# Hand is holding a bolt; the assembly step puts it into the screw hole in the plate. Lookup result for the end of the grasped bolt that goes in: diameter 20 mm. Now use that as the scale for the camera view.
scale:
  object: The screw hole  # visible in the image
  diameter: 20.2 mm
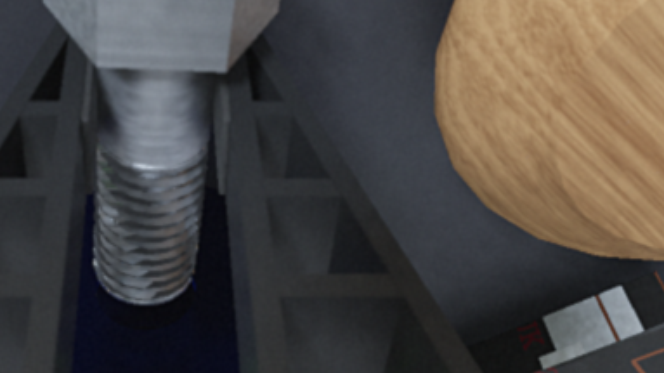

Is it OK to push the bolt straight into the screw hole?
No. Swing the bolt's rear end 3° to the left, pivoting on its tip. Move the bolt 1.5 mm away from the viewer. Then slide it straight in.
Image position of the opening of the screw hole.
[145, 288]
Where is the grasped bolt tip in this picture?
[144, 266]
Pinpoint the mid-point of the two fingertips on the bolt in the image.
[156, 48]
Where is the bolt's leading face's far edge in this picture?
[143, 231]
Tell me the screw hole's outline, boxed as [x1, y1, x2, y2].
[96, 251, 195, 329]
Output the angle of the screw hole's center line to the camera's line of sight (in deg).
39°
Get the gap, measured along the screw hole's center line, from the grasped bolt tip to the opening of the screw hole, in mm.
8.5 mm
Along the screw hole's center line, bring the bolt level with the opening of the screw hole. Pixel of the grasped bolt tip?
[145, 294]
